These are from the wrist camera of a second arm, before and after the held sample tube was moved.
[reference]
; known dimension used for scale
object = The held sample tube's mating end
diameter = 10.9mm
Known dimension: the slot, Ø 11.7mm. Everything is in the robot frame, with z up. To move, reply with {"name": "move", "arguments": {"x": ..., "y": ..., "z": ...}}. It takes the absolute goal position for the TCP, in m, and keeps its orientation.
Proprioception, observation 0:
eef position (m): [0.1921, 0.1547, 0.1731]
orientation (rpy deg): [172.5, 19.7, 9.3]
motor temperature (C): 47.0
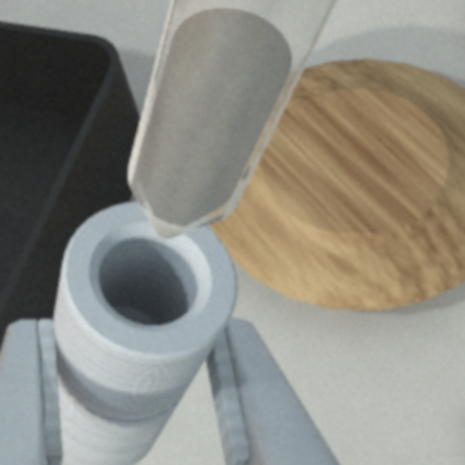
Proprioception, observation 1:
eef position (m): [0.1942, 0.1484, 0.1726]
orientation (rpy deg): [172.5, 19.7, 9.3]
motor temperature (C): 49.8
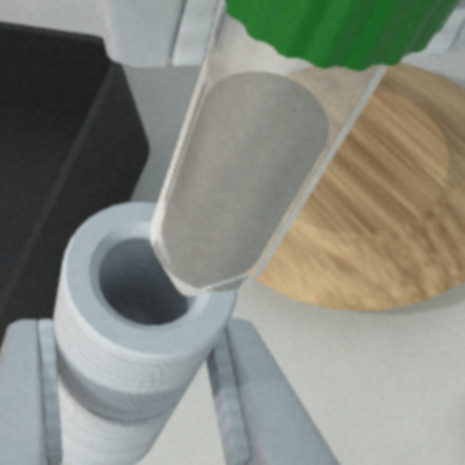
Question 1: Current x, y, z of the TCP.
[0.1942, 0.1484, 0.1726]
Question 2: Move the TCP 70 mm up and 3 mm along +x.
{"name": "move", "arguments": {"x": 0.1972, "y": 0.1484, "z": 0.2426}}
